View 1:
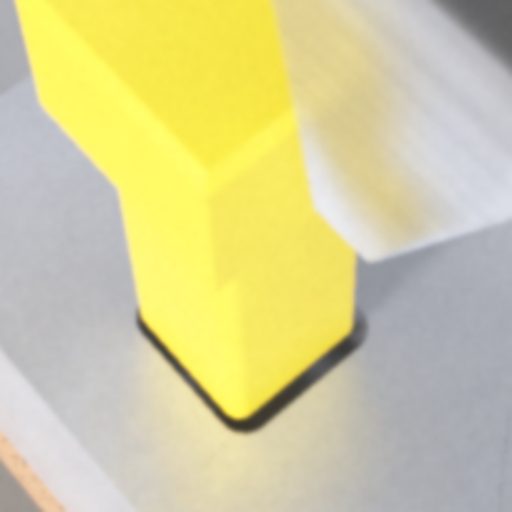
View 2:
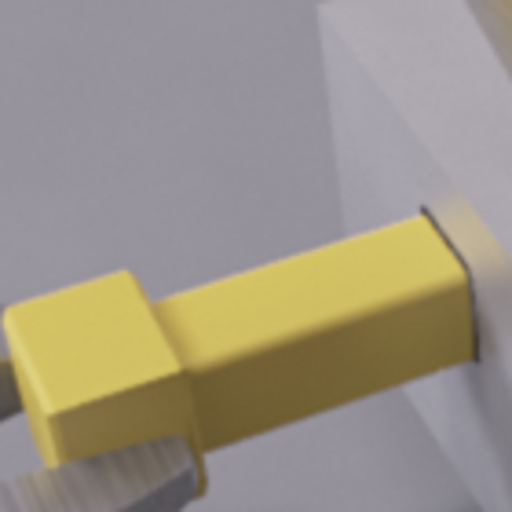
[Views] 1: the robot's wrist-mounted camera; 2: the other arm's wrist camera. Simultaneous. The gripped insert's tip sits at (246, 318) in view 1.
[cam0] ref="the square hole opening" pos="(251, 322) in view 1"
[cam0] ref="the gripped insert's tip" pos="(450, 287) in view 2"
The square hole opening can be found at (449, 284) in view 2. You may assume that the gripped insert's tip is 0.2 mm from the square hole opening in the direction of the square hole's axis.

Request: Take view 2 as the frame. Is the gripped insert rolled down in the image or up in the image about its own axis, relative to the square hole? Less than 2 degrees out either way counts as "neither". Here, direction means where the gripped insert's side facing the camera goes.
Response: neither
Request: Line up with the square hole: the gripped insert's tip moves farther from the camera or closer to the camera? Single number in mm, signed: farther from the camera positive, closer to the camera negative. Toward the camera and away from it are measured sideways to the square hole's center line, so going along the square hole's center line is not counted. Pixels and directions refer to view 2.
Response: +0.5
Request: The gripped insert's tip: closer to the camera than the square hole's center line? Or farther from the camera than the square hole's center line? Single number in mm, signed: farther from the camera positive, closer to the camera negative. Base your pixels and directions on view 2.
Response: -0.5
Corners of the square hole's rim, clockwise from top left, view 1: (124, 314), (261, 207), (380, 330), (241, 445)
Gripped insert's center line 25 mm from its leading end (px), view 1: (238, 197)
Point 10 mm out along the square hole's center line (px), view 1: (248, 277)
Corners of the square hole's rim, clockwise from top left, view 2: (418, 197), (472, 270), (481, 372), (428, 297)
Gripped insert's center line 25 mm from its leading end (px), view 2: (271, 347)
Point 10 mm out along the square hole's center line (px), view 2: (379, 308)
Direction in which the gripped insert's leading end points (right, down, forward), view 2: [0.88, -0.29, 0.36]
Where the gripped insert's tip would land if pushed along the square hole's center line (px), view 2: (451, 286)
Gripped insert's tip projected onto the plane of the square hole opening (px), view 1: (246, 318)
